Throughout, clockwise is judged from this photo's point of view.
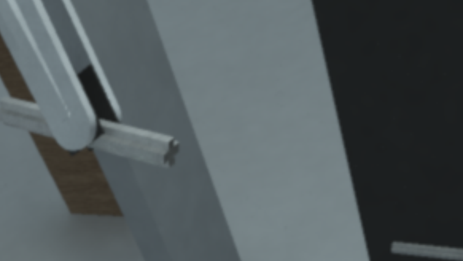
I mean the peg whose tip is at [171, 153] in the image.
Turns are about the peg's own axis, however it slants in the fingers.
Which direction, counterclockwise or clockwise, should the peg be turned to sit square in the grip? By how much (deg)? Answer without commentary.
clockwise, 17 degrees
